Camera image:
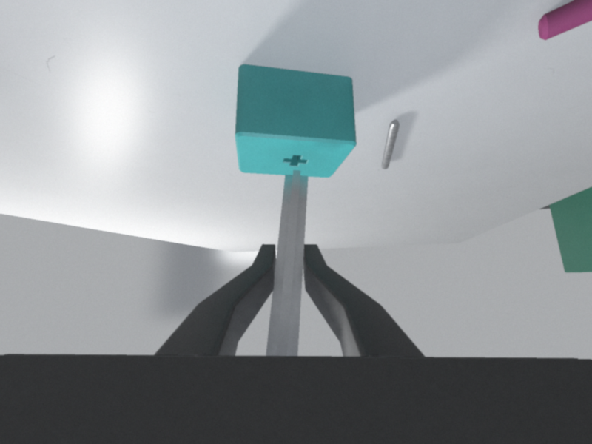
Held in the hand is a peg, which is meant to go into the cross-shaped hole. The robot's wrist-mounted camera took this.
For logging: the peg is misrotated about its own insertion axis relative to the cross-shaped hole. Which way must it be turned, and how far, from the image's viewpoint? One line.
clockwise 9 degrees
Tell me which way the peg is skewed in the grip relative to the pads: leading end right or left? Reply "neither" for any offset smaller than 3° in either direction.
right
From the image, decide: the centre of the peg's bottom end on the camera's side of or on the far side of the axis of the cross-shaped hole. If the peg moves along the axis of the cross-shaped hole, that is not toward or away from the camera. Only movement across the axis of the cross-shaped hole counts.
camera's side
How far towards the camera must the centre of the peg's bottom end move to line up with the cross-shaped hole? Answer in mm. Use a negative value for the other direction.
-2.3
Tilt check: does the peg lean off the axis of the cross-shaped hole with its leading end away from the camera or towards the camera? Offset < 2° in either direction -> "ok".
away
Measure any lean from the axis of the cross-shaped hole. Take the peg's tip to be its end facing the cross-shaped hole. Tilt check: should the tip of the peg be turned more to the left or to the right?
left
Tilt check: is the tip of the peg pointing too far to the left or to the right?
right
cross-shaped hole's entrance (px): [295, 161]
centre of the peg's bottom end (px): [296, 177]
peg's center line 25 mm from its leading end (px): [293, 218]
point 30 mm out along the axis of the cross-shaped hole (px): [295, 213]
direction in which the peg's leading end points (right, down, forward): [0.08, -0.91, 0.41]
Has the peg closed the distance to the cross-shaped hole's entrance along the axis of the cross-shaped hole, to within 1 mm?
no
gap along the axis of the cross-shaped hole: 10.5 mm
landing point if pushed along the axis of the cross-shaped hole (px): [296, 159]
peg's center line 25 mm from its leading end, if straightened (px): [296, 222]
